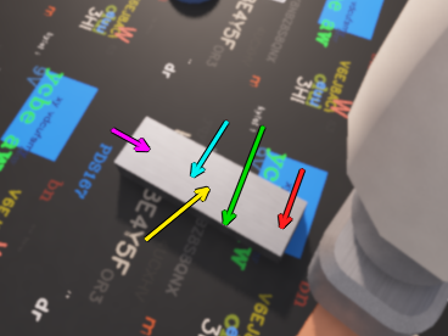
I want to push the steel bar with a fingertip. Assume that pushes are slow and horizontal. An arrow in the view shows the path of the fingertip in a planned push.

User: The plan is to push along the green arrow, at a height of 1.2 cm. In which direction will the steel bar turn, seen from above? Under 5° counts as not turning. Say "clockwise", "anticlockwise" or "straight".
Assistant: clockwise
